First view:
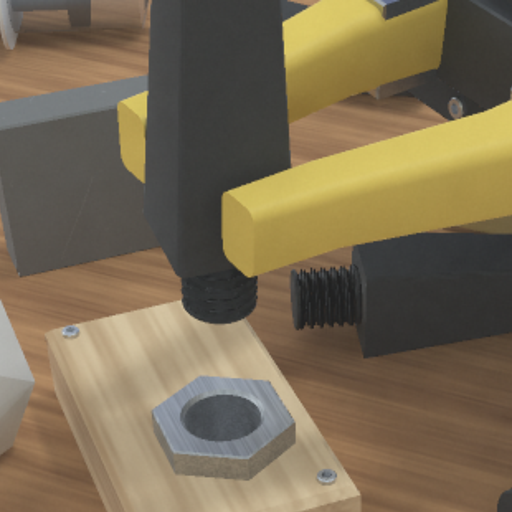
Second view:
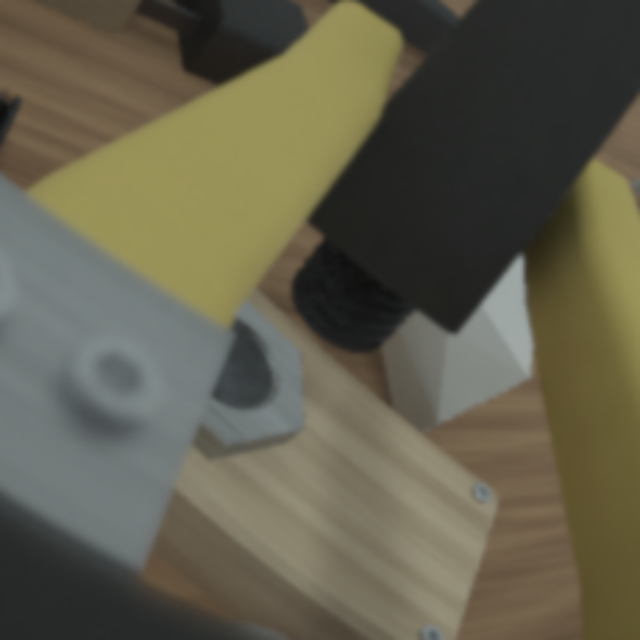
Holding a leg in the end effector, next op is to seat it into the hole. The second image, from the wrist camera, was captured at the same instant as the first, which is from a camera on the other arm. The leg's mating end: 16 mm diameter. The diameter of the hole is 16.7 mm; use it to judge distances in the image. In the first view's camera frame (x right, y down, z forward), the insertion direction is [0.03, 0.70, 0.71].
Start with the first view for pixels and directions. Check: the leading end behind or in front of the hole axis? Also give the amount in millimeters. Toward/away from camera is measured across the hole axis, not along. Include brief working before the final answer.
The first view: leading end at [219, 302], hole at [222, 414]
The second view: leading end at [338, 310], hole at [230, 359]
Let g be the gap along the axis, d the offset away from the first view's camera, and s the offset to the right in the first view
s ≈ 1.0 mm
In the first view it looks 22.9 mm out along the axis: 0.79 g + 0.61 d = 22.9
In the second view it looks 5.4 mm across the axis (right is positive): 0.97 d - 0.25 s = 5.4
Solving: g = 24.5 mm, d = 5.8 mm
Answer: behind, 5.8 mm
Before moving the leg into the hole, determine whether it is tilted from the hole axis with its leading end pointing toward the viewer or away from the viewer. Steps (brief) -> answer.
If it were straight, the leg would be seen about 57° from end-on
It's seen about 53° from end-on
Its rear end leans 57 - 53 = 4° toward the viewer, so its leading end points away from the viewer
Answer: away
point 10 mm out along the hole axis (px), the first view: [219, 376]
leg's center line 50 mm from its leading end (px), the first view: [216, 72]
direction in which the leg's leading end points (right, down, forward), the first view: [-0.03, 0.65, 0.76]
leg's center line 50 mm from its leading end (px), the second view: [563, 37]
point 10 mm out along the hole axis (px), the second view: [263, 327]
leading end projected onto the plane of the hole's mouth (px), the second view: [248, 391]
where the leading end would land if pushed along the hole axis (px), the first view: [226, 397]
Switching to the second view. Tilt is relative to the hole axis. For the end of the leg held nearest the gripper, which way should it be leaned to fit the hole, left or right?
right
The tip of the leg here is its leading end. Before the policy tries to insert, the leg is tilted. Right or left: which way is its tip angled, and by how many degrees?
Right, 5 degrees
